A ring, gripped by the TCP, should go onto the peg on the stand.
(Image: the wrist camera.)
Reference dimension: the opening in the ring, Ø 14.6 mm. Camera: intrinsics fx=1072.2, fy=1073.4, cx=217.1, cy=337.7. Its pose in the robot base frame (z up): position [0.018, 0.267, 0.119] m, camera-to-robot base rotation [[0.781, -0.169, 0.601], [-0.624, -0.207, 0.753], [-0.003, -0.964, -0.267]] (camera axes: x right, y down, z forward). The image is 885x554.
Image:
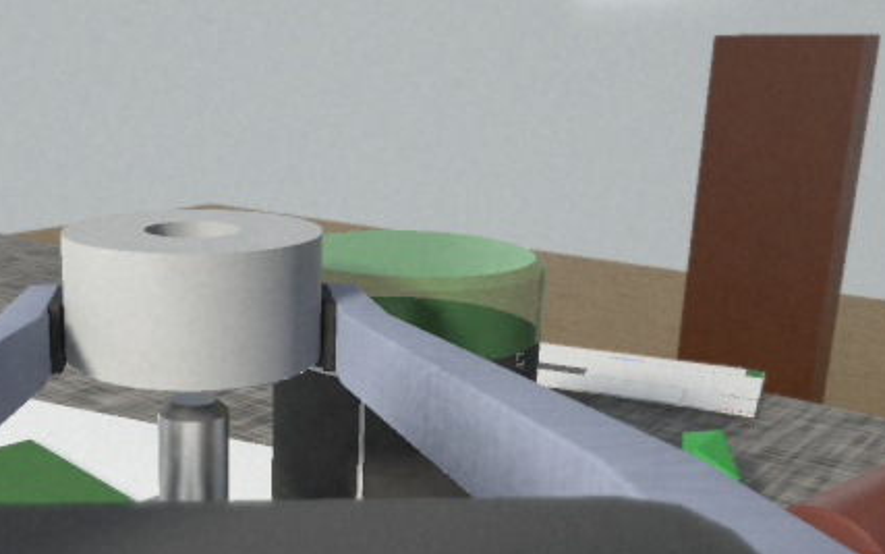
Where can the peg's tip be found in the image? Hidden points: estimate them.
x=193, y=398
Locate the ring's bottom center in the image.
x=193, y=353
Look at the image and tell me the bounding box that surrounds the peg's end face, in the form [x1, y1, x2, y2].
[170, 390, 216, 405]
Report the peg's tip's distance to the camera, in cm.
16.9 cm
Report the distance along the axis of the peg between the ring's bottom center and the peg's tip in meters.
0.008 m
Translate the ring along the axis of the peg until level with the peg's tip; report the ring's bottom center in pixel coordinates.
x=193, y=399
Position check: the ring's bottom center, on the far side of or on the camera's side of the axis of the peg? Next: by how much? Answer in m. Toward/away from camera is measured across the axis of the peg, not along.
Camera's side, 0.001 m
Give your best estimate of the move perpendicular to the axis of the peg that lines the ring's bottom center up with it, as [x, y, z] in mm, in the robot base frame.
[0.3, 0.5, 0.0]
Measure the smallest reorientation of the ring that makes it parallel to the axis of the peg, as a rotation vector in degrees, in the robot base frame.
[0, 0, 0]
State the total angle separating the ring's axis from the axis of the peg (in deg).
0 degrees
